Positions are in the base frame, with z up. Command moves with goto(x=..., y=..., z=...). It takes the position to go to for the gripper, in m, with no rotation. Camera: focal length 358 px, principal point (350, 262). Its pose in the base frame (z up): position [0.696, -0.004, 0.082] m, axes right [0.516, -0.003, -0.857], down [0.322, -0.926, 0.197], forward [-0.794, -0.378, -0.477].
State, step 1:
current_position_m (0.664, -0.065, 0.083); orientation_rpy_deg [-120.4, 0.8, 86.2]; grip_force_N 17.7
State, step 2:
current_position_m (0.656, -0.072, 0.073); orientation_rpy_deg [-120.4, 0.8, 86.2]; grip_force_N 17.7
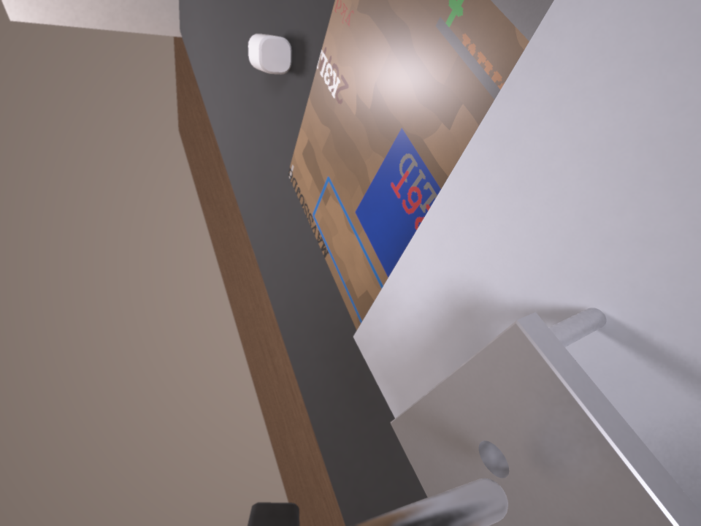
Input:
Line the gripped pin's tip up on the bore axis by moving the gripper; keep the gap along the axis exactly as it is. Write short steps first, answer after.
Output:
Now at (0.656, -0.072, 0.073)
Move by (-0.008, -0.003, 0.000)
x: 0.656 - 0.008 = 0.648
y: -0.072 - 0.003 = -0.075
z: 0.073 + 0.000 = 0.073
=> goto(x=0.648, y=-0.075, z=0.073)
